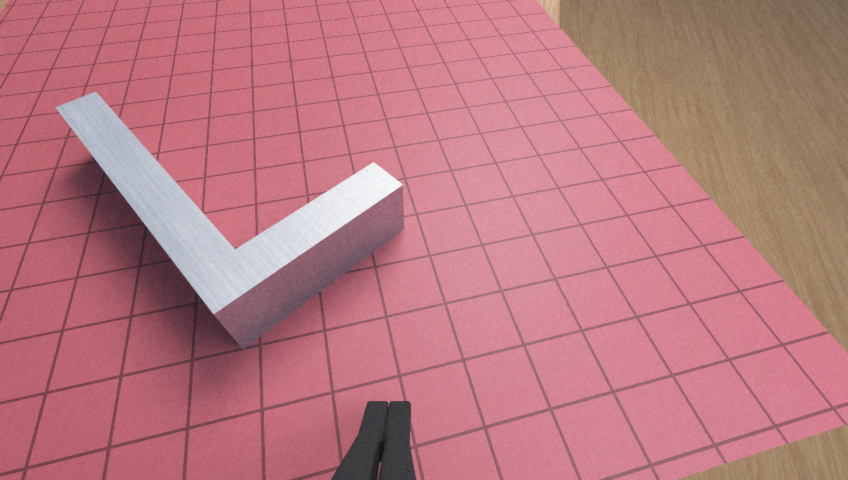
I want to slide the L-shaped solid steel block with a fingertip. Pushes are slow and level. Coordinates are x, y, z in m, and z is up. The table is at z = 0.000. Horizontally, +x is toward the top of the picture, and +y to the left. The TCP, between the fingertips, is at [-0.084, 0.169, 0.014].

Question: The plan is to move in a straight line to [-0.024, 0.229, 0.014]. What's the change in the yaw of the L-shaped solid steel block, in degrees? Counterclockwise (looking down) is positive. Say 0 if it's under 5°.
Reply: 0

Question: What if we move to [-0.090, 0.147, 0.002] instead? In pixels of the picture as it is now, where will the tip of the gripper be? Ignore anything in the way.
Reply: [450, 436]
